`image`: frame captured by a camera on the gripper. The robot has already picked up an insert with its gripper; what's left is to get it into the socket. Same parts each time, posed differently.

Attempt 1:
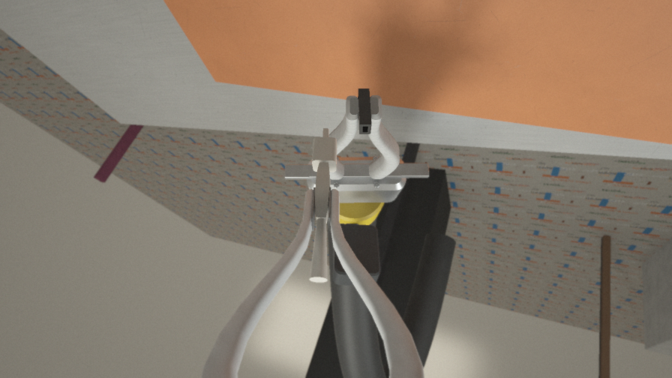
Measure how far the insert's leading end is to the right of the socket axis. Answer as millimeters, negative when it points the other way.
-18.7
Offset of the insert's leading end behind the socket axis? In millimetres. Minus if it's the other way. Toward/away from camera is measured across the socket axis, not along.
-14.2
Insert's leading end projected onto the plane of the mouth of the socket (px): [326, 111]

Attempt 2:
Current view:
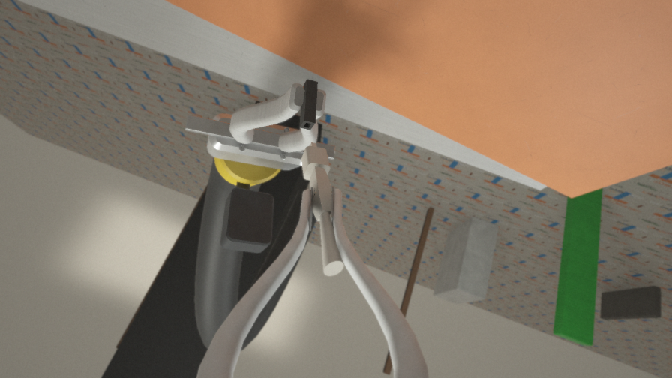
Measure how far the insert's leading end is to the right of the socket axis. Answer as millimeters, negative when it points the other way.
3.0
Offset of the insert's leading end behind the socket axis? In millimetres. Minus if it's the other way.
-3.4
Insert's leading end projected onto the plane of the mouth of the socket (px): [313, 122]
